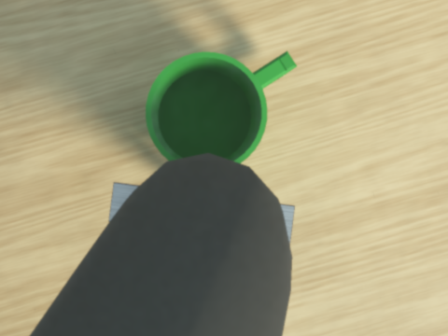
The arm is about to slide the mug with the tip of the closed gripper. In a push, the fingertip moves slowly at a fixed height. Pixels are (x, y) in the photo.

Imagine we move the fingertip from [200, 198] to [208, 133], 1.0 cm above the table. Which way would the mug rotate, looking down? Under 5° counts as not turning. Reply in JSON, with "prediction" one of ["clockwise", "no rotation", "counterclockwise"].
{"prediction": "no rotation"}
